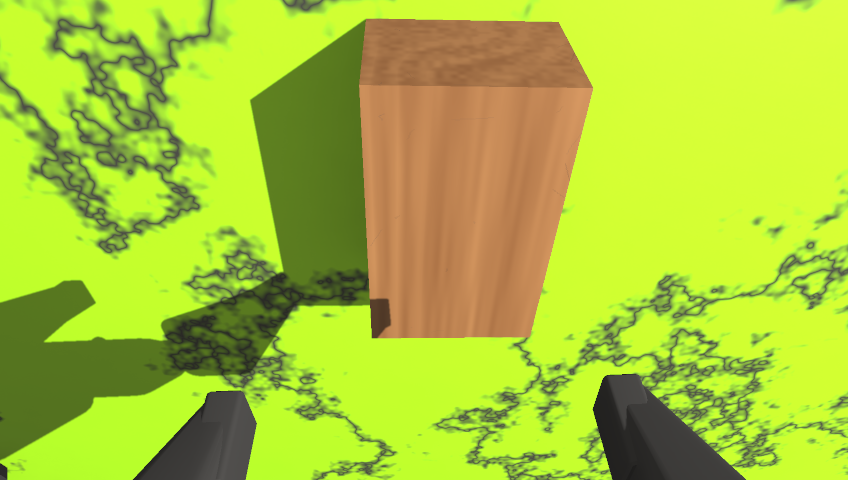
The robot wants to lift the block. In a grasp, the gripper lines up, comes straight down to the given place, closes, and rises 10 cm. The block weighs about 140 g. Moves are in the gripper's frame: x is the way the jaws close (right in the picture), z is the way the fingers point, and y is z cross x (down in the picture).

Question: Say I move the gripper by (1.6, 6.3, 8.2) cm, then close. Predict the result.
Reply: A finger catches its edge, and pushes it aside.

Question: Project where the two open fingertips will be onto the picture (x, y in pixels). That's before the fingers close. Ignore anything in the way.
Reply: (365, 307) and (554, 299)

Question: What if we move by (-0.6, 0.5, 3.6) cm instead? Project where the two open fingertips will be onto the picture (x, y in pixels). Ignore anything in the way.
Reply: (256, 302) and (536, 290)

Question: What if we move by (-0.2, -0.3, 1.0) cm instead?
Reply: (245, 362) and (577, 348)

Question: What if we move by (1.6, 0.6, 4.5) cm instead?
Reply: (342, 274) and (608, 263)

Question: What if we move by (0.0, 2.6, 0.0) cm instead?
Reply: (274, 461) and (578, 448)
